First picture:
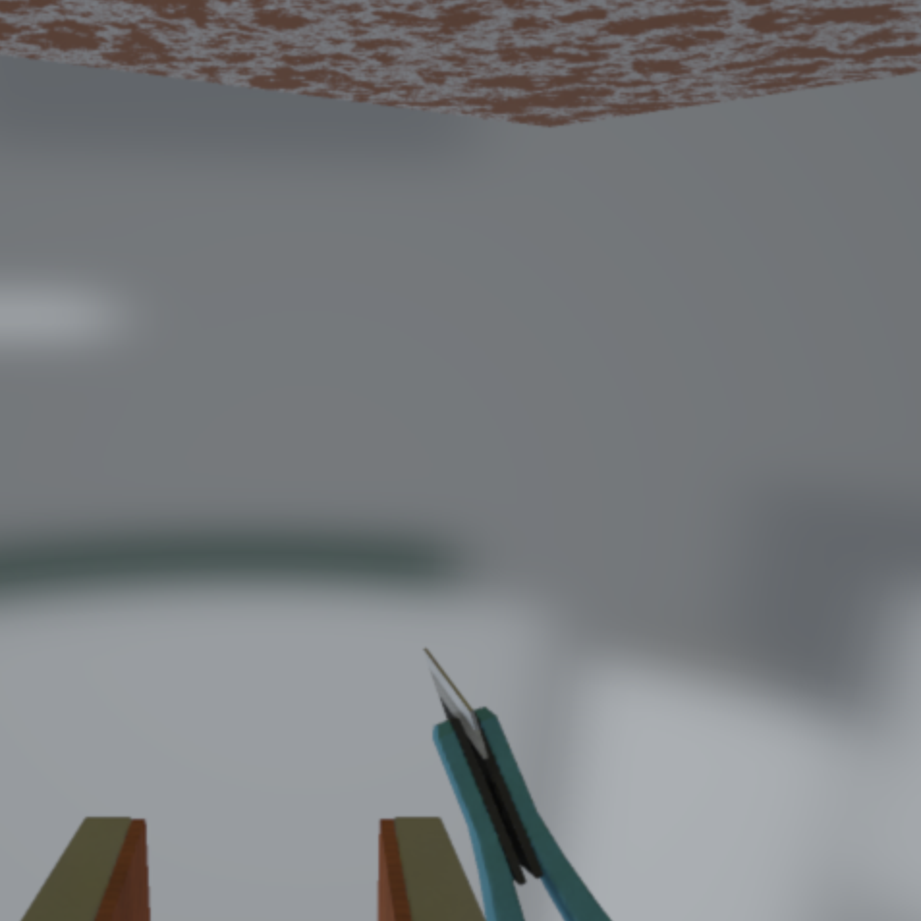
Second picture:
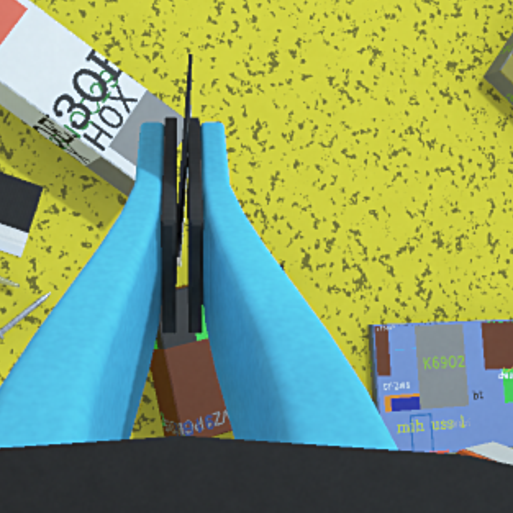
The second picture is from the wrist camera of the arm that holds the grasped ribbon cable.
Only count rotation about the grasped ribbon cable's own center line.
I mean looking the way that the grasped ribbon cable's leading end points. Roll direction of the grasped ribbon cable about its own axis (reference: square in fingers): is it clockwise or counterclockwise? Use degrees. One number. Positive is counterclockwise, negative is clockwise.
-4
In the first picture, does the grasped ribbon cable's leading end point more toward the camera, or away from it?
toward
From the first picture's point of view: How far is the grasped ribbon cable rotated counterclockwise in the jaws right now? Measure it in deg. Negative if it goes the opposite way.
4
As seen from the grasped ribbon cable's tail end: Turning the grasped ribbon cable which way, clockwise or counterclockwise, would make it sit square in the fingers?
counterclockwise
